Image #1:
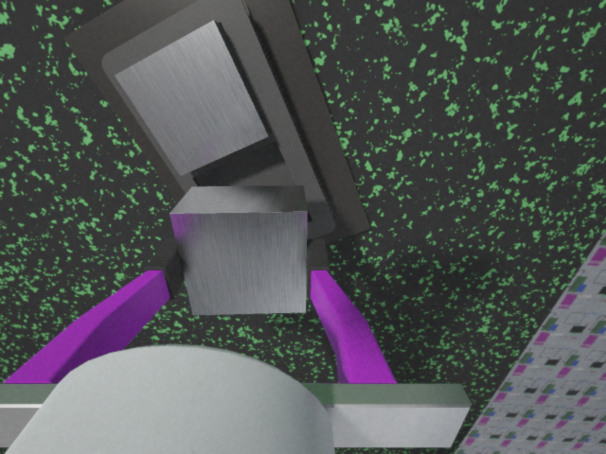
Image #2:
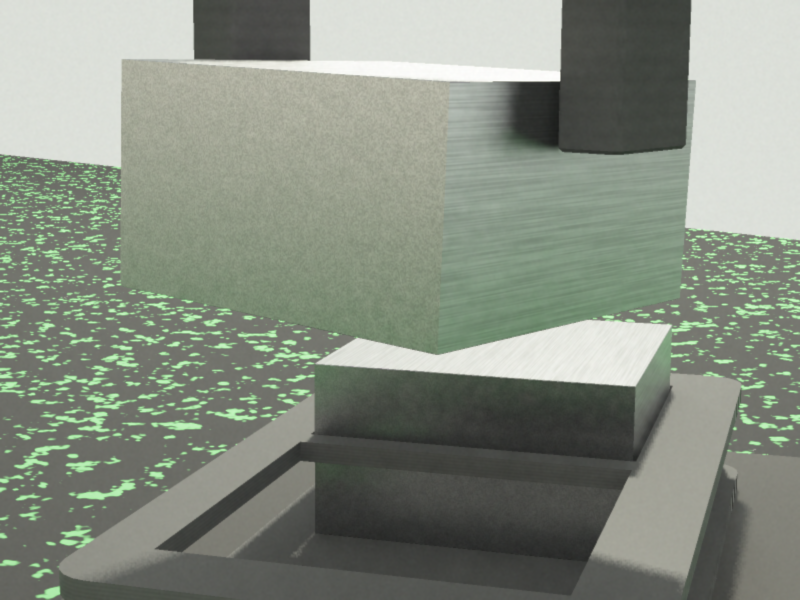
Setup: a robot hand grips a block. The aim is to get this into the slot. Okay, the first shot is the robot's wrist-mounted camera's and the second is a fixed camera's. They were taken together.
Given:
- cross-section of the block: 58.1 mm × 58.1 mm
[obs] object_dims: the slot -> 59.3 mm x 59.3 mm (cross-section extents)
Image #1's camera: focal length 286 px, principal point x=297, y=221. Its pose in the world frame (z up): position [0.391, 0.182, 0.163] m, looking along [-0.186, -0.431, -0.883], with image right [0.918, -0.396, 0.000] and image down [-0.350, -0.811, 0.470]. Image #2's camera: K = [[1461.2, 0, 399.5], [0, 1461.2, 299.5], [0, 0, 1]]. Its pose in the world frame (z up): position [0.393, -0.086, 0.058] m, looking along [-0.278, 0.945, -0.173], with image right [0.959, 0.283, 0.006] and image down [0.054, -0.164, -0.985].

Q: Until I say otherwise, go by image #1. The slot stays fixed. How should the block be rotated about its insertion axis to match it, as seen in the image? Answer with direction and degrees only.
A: counterclockwise 23.4 degrees

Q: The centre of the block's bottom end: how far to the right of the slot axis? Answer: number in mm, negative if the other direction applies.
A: +4.6

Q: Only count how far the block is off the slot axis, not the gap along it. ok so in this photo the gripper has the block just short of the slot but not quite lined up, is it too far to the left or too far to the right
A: too far to the right

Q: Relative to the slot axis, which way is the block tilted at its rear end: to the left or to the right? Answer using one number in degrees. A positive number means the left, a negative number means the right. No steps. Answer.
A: -1.6

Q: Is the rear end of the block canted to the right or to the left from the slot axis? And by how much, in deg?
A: 1.6° right

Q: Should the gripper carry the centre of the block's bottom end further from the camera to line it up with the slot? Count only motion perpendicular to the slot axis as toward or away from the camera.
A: No

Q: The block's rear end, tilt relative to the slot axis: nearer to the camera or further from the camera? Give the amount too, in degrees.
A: 1.3° nearer

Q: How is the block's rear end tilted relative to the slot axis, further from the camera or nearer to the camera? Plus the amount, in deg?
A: 1.3° nearer

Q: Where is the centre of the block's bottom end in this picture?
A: x=252, y=234

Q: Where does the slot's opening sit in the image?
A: x=254, y=200

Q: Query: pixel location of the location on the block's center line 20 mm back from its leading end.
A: x=248, y=253

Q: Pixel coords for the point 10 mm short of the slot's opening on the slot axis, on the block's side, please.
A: x=252, y=206

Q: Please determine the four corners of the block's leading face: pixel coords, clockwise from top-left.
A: x=192, y=186, x=303, y=185, x=302, y=274, x=208, y=276

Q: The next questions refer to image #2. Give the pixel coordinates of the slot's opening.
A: x=413, y=506

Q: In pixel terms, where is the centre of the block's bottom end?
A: x=405, y=292

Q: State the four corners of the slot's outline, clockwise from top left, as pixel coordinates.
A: x=153, y=549, x=300, y=441, x=631, y=470, x=570, y=595

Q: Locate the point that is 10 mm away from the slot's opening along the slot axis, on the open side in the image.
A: x=414, y=443

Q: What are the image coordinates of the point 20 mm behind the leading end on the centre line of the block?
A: x=410, y=155

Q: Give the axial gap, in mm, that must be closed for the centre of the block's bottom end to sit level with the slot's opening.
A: 34.6 mm

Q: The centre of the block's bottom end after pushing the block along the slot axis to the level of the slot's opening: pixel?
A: x=403, y=519

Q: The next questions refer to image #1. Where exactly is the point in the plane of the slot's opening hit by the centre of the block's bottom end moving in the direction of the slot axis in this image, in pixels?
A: x=259, y=208

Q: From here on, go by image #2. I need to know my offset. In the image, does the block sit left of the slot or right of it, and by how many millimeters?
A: Left of it, 1.5 mm

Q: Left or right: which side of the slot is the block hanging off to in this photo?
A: left
